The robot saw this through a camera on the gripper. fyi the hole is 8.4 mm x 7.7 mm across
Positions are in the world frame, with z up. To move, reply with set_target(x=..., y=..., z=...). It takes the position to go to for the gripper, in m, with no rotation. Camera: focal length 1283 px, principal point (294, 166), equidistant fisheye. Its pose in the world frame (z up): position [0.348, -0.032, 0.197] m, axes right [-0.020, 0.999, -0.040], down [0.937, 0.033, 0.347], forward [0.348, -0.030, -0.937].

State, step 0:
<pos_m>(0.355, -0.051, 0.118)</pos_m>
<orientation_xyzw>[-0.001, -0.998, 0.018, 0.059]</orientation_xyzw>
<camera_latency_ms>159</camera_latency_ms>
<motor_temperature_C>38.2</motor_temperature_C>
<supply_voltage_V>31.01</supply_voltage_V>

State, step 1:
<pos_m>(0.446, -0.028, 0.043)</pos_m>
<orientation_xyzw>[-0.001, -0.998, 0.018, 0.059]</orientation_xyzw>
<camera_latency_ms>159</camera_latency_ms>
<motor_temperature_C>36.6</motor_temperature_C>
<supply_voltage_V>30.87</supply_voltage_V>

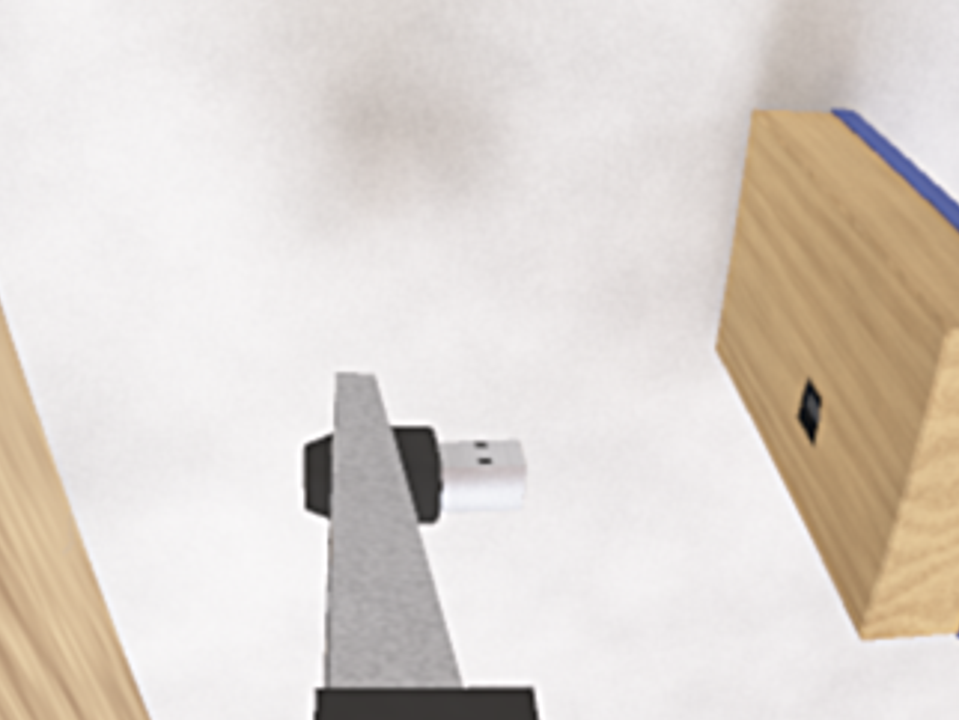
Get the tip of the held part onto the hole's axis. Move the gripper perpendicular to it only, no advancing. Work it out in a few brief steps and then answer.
Now at (0.446, -0.028, 0.043)
Move by (-0.010, 0.000, -0.001)
x: 0.446 - 0.010 = 0.436
y: -0.028 + 0.000 = -0.028
z: 0.043 - 0.001 = 0.042
Answer: set_target(x=0.436, y=-0.028, z=0.042)
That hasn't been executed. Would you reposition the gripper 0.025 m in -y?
set_target(x=0.446, y=-0.053, z=0.043)
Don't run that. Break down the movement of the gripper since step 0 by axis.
(0.091, 0.023, -0.075)
